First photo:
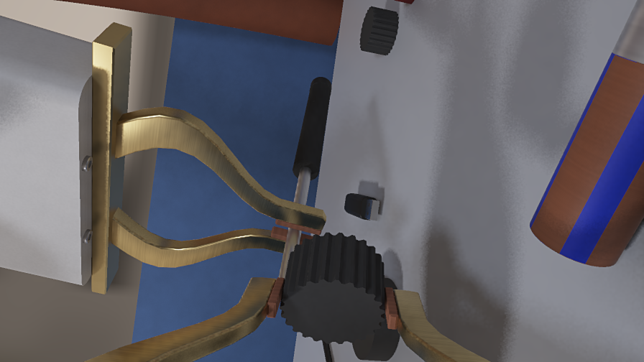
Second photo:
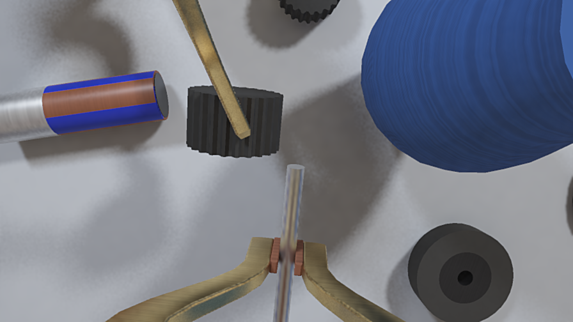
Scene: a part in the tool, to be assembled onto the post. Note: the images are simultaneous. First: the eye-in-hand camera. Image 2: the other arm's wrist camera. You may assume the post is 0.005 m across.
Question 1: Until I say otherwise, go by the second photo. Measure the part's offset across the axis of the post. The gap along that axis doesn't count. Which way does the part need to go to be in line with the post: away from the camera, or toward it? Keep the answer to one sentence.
It needs to go toward the camera.

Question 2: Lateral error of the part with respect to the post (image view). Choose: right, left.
Left
